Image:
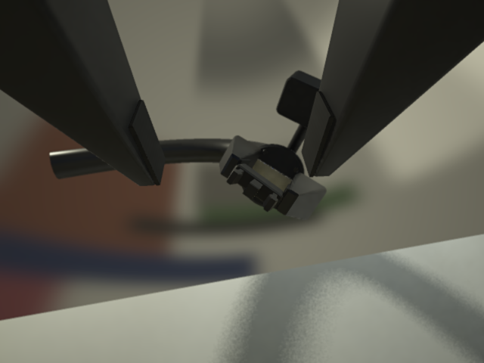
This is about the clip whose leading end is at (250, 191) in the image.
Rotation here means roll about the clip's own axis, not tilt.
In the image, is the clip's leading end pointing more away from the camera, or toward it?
Toward
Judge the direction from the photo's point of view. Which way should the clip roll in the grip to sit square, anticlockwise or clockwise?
Anticlockwise
